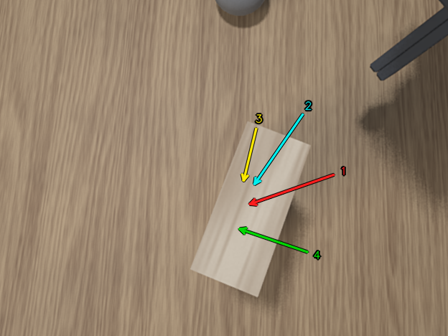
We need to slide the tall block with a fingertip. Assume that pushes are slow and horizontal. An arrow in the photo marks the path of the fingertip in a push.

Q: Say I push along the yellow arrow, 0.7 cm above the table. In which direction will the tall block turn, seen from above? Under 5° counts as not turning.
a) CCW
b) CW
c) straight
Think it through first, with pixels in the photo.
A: The push goes from [256, 128] to [243, 180].
In the photo, it goes mostly down.
The center of mass is at [242, 205]. Projected to the push's height, it's at [237, 205].
The push's line passes through the center of mass.
Pushing down, through the center of mass, slides it with almost no turn.
Answer: c
